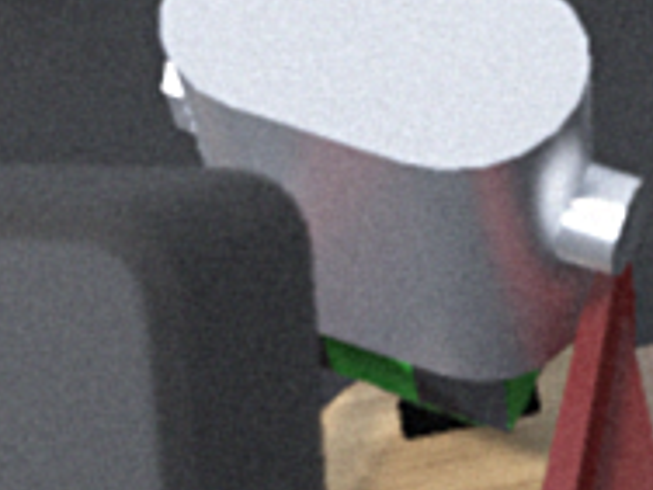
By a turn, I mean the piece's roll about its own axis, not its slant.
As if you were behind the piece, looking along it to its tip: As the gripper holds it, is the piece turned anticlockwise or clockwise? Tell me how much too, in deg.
Clockwise, 15°
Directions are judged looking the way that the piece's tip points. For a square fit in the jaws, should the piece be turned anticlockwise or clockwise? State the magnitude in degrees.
Anticlockwise, 15°
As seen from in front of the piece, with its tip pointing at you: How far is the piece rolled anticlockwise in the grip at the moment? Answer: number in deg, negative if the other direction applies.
15
